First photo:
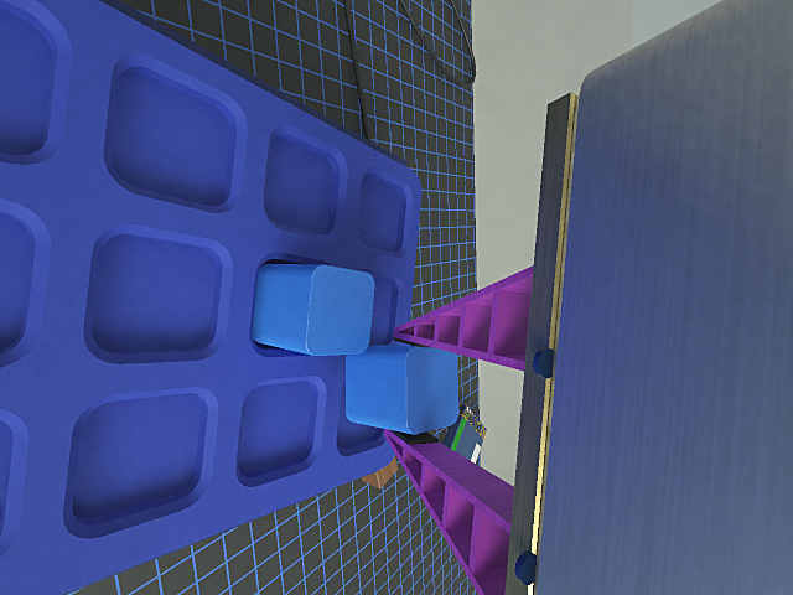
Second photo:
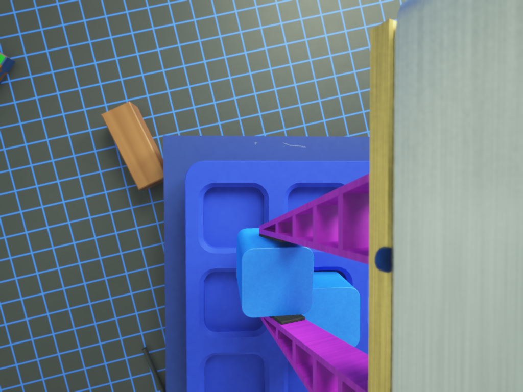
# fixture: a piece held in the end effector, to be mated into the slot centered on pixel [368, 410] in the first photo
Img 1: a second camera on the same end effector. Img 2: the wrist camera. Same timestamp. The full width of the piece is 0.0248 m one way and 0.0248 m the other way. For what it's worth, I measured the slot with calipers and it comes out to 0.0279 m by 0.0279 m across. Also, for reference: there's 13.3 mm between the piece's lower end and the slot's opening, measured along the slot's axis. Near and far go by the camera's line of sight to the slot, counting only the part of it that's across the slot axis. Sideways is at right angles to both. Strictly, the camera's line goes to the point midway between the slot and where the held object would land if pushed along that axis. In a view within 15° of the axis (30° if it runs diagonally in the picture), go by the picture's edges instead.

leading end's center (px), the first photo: (373, 381)
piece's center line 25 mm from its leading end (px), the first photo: (429, 386)
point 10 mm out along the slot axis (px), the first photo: (388, 416)
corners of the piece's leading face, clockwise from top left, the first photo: (345, 345), (398, 345), (398, 413), (345, 424)
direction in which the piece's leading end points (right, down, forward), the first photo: [-0.72, 0.08, 0.69]
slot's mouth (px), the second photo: (233, 218)
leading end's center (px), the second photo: (266, 256)
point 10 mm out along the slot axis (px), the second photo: (232, 220)
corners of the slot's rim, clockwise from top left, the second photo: (202, 187), (264, 187), (264, 248), (202, 249)
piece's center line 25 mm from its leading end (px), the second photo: (277, 280)
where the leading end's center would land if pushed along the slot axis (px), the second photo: (264, 250)
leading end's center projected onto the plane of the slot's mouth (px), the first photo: (346, 374)

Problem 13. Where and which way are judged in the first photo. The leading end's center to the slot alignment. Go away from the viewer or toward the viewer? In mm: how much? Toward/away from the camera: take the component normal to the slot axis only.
away, 17.7 mm

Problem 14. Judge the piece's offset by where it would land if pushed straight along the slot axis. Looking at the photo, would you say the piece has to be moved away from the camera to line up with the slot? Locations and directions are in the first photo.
Yes

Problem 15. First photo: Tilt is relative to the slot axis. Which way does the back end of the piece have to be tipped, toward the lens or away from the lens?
Away from the lens

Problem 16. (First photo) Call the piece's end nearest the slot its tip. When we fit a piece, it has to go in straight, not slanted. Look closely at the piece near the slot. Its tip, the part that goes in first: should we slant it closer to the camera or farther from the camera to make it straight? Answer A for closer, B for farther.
A

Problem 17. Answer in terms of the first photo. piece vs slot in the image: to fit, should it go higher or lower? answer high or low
low

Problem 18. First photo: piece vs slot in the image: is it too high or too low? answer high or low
high

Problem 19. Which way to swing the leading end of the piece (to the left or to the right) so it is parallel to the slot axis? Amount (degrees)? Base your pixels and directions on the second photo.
right, 5.4°
